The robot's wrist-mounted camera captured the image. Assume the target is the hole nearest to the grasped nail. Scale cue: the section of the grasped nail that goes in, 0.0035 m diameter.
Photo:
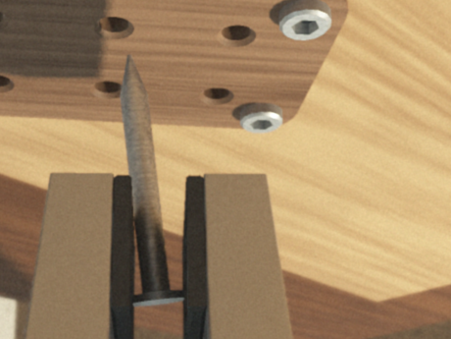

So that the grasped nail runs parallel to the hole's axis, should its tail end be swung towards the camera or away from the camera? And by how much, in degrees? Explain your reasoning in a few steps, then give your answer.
If it were straight, the grasped nail would be seen about 59° from end-on
It's seen about 70° from end-on
Its tail end leans 70 - 59 = 11° away from the camera, so its tip points towards the camera
=> Towards, 11°
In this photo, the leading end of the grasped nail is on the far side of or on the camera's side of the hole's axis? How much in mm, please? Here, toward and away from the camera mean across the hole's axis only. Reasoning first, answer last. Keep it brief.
Tip at (129, 55), hole at (114, 28)
Gap along the axis ≈ 3.4 mm
Pushed straight in, it lands at (129, 32)
Its miss has a component of 3.2 px away from the camera
Scale that way ≈ 4.4 px/mm
Offset = 3.2 / 4.4 = 0.7 mm
=> Far side, 0.7 mm
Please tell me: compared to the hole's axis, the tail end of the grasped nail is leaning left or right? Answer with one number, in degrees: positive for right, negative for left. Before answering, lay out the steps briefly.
Tip at (129, 55)
30 mm back along its center line: (155, 288)
If it were straight, that would be at (126, 279)
The difference has a component of 30.8 px right
At about 8.28 px/mm, that's 30.8 / 8.28 = 3.7 mm
Its tail end leans asin(3.7 / 30) = 7° that way, so its tip points left
=> 7
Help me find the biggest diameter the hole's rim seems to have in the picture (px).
30 px
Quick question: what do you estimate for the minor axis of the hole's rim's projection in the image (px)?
17 px
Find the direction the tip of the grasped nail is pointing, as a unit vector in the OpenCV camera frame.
[-0.12, -0.99, 0.10]
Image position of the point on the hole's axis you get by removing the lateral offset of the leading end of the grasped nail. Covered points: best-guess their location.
(113, 51)
